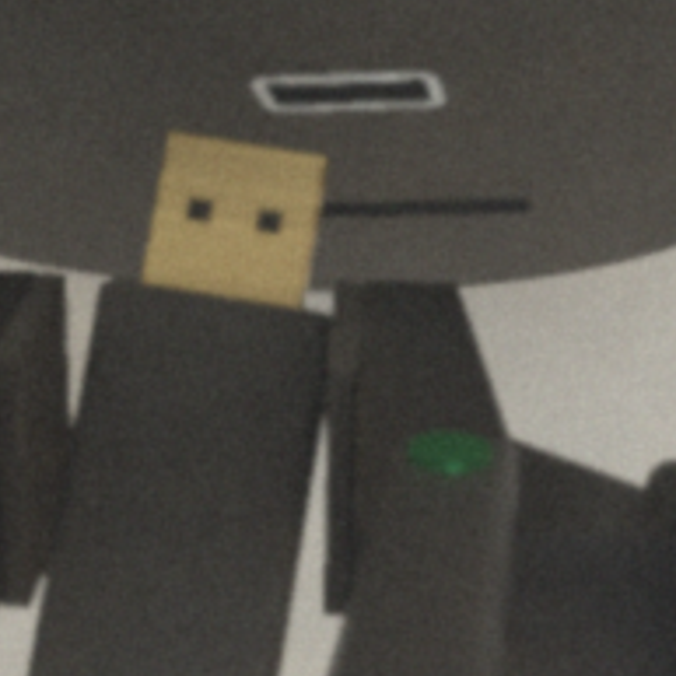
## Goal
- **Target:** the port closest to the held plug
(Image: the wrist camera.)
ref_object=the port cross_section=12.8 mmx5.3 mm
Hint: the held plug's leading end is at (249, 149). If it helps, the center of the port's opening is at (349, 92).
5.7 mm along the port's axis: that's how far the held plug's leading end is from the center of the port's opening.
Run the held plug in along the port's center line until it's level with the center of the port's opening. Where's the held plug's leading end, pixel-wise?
(252, 79)
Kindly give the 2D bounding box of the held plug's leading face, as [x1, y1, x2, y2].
[168, 129, 327, 169]
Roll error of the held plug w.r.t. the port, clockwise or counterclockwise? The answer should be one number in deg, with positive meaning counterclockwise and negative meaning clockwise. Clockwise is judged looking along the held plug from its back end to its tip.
-10
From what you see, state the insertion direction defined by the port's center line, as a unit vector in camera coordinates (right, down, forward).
[0.02, -0.98, 0.22]
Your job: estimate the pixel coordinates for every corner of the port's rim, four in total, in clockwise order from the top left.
(261, 82), (425, 76), (434, 101), (276, 106)
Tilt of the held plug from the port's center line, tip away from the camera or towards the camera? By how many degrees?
6 degrees towards
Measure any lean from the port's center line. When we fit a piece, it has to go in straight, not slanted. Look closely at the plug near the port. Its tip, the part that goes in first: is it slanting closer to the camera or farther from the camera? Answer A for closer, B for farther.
A
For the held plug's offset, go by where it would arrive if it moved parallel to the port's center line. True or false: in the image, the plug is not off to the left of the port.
False
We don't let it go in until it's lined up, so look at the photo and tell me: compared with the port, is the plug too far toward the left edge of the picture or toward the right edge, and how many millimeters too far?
Toward the left edge, 8 mm
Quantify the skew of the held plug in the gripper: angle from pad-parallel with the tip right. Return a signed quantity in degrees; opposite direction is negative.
8
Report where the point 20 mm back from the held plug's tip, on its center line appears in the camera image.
(203, 406)
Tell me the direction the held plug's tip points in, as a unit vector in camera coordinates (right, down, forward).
[0.16, -0.98, 0.13]
